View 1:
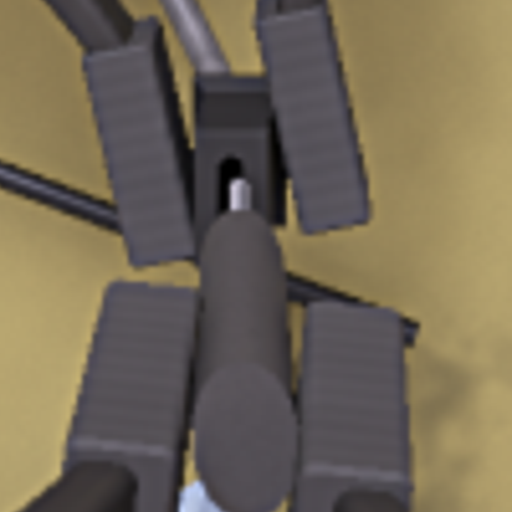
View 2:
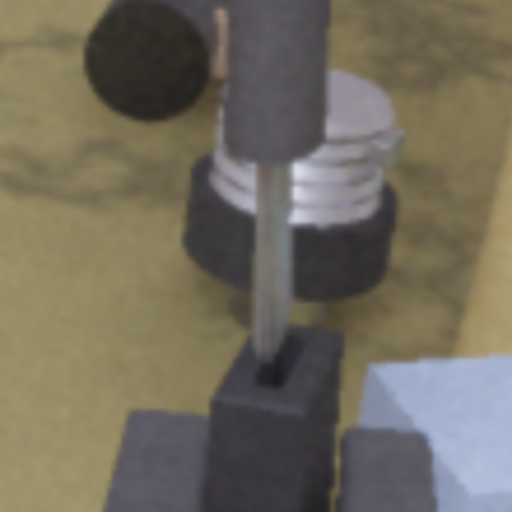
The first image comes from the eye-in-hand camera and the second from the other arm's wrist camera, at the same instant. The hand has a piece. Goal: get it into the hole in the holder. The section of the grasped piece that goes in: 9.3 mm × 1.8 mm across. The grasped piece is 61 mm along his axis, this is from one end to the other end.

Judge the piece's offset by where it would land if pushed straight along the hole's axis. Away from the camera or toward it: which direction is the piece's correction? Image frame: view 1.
Toward the camera.

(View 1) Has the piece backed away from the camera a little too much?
Yes

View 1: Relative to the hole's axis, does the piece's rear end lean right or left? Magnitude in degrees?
3° right

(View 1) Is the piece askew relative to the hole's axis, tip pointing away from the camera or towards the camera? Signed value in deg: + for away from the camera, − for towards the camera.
-1

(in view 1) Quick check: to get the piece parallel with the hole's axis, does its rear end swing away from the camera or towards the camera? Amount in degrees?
1° towards

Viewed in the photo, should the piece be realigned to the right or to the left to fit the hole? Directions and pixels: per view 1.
Left

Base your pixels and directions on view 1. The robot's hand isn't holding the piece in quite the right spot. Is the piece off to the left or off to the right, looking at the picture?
It's off to the right.
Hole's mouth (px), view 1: [231, 201]
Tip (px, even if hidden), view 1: [241, 214]
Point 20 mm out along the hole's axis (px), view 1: [223, 255]
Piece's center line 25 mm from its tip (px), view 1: [242, 290]
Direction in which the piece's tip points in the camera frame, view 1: [0.01, -0.11, 0.99]
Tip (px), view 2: [271, 344]
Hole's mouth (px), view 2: [280, 361]
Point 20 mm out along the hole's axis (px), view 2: [293, 154]
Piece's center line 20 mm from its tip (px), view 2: [275, 136]
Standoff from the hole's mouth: 0.8 mm
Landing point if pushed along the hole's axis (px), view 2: [271, 353]
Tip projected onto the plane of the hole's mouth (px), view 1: [241, 212]
